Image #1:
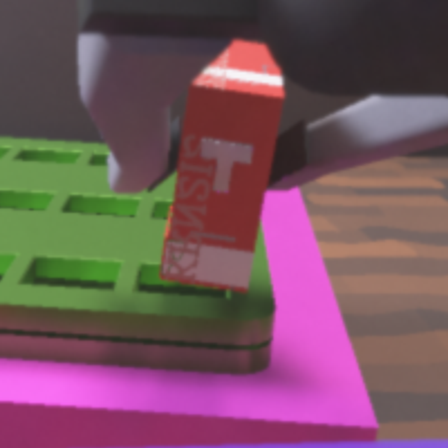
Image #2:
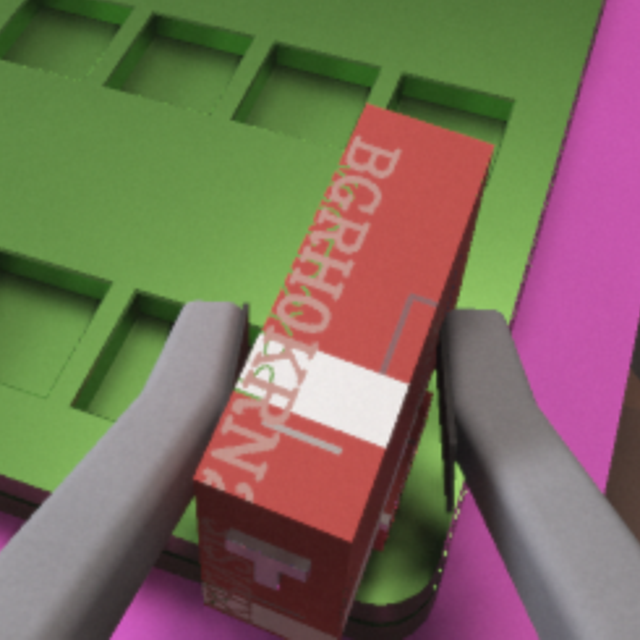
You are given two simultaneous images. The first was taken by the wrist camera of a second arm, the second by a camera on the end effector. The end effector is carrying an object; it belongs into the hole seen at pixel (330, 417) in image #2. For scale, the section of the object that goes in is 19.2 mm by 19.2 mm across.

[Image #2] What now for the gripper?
Tilt the object's rear end 3° to the left and 5° further from the camera, pivoting on its tip. Move the object 1.3 mm to the left and 10.2 mm further from the camera. Then slide it straight in.
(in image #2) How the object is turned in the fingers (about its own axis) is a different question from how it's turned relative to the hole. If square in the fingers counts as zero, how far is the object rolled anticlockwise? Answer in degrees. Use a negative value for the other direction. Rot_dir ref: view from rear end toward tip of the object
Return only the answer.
-19
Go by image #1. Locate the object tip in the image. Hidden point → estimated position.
(204, 269)
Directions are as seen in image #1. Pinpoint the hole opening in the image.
(183, 278)
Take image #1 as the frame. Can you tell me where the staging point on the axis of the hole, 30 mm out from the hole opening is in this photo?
(191, 152)
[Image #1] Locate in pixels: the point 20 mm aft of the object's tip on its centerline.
(217, 184)
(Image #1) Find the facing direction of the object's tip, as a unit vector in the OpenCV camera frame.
[-0.13, 0.87, 0.47]
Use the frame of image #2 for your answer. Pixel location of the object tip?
(339, 462)
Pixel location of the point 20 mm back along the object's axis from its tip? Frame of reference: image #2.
(347, 397)
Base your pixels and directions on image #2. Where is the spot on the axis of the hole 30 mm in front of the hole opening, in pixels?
(328, 298)
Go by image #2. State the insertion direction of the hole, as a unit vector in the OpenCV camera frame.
[0.00, 0.74, 0.67]
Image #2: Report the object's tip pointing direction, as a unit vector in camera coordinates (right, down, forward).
[-0.05, 0.68, 0.73]
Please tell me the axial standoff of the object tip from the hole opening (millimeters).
5.8
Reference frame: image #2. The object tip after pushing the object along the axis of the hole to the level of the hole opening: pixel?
(339, 482)
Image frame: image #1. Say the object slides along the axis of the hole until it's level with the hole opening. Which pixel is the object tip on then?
(202, 293)
